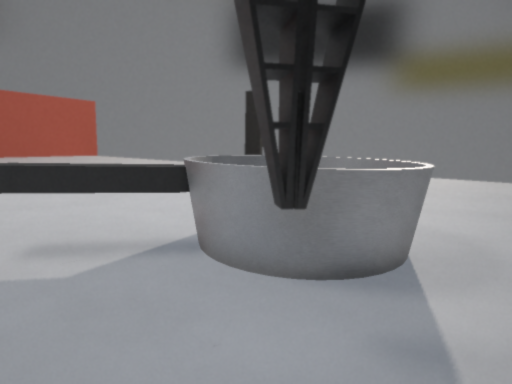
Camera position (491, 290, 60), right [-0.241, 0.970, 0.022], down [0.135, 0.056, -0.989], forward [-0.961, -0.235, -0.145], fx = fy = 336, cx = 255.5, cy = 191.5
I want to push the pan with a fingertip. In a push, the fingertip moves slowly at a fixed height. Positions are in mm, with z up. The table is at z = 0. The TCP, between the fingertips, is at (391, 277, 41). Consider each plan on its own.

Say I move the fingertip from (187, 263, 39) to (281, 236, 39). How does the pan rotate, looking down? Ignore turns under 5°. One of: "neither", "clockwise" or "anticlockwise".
anticlockwise

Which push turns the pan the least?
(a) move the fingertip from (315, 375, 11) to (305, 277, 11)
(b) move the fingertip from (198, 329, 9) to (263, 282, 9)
(b)

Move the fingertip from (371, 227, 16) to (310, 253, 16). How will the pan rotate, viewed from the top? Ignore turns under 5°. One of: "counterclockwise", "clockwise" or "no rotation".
no rotation

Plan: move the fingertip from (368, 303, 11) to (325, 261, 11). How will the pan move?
It slides, and turns clockwise by about 10° (seen from above).

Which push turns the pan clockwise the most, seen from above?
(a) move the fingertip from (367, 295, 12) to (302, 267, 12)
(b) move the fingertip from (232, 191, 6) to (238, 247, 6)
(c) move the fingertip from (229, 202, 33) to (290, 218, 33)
(b)

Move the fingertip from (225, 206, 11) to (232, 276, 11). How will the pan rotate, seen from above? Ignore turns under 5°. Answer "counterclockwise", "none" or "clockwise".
clockwise

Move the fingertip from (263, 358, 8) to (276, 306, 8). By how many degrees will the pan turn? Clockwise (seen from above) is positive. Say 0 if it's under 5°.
0

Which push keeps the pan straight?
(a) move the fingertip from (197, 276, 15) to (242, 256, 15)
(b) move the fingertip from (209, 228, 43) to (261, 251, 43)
(b)

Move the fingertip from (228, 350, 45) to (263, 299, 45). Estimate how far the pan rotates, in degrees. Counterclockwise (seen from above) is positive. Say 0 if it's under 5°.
0
